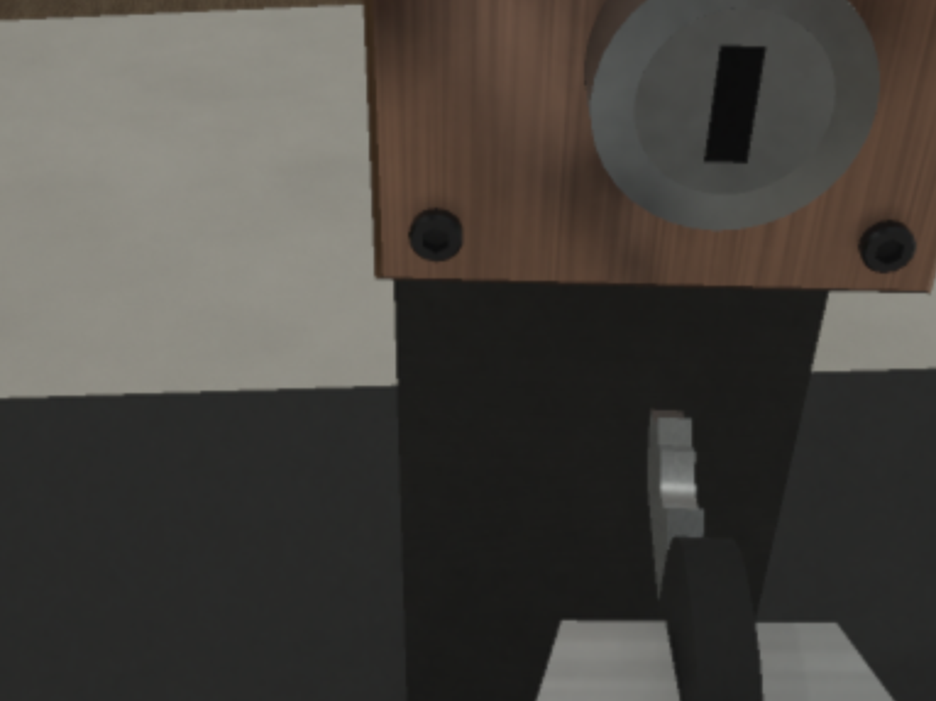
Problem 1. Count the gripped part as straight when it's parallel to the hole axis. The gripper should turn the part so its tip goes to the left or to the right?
So the tip goes to the left.
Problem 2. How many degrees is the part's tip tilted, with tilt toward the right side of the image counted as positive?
2°
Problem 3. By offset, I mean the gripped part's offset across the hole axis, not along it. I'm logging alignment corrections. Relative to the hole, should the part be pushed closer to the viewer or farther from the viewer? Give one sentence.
It should be pushed closer to the viewer.
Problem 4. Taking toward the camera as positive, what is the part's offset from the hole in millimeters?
-26.4 mm
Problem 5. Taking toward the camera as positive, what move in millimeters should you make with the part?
26.4 mm
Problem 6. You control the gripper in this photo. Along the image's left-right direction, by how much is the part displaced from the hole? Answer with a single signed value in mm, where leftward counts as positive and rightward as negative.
+11.1 mm
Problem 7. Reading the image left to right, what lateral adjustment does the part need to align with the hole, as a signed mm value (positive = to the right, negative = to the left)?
+11.1 mm
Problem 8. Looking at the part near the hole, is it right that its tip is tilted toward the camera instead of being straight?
No
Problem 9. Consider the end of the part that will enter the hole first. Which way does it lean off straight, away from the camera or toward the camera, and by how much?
Away from the camera, 2°
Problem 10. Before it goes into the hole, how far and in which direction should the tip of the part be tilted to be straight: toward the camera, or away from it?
2° toward the camera
